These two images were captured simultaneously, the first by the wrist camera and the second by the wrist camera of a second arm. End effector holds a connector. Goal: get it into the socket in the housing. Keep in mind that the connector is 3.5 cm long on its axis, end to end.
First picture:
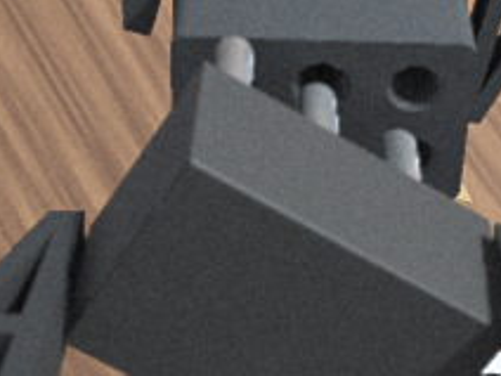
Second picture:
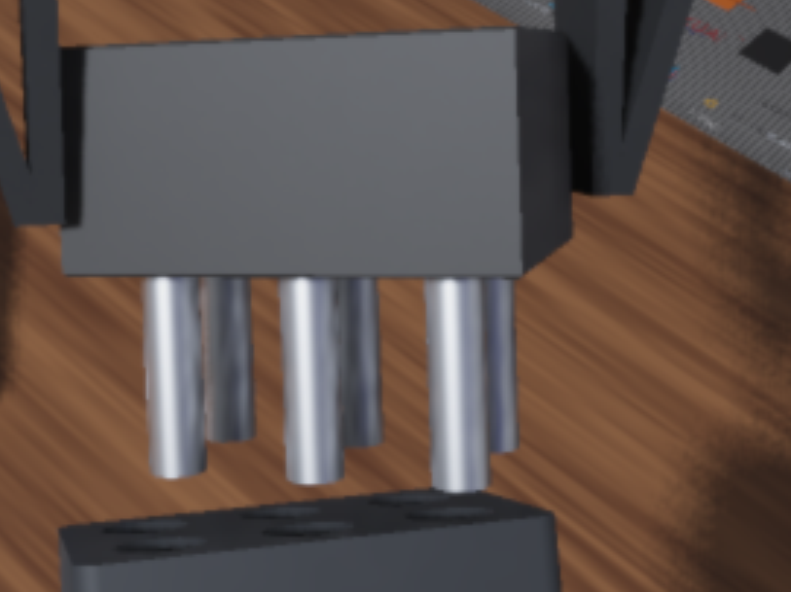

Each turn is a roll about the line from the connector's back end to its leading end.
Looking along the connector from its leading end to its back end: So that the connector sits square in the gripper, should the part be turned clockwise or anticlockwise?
Clockwise
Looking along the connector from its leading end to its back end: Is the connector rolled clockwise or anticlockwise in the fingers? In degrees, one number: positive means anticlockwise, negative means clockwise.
31
